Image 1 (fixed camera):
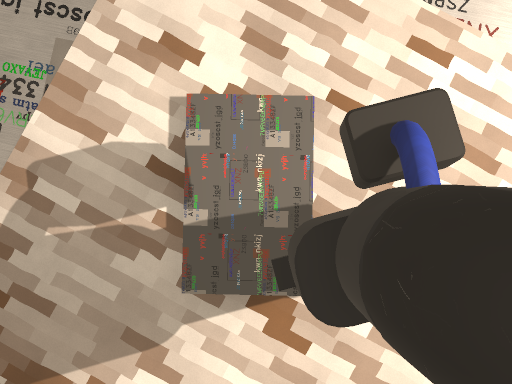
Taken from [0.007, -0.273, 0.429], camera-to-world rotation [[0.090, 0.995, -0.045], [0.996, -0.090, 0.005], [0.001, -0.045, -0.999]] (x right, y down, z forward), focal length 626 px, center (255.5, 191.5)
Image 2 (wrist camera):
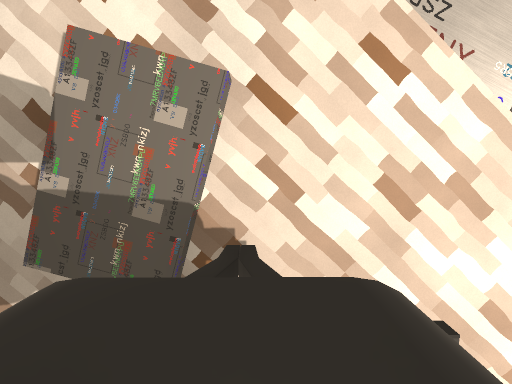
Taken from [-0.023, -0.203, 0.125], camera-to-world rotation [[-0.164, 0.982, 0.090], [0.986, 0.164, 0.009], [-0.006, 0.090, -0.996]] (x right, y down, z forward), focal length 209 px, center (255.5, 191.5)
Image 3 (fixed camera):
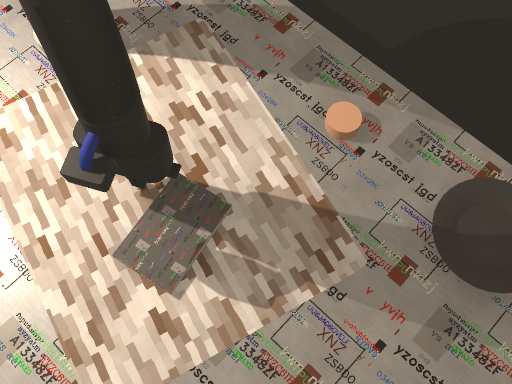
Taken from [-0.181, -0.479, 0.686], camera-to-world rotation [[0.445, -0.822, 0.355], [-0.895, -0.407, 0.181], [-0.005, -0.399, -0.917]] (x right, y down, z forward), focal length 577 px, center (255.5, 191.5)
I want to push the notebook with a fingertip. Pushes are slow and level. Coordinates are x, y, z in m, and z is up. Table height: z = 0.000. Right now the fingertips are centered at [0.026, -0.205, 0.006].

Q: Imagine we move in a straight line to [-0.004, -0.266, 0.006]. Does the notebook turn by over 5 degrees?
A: No.

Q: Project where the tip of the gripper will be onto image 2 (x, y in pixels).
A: [145, 187]

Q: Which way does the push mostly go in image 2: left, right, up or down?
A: left

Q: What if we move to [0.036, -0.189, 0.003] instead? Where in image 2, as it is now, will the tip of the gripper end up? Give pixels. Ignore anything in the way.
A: [263, 273]

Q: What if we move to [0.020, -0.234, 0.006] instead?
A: [194, 235]

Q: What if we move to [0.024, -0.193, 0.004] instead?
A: [260, 252]
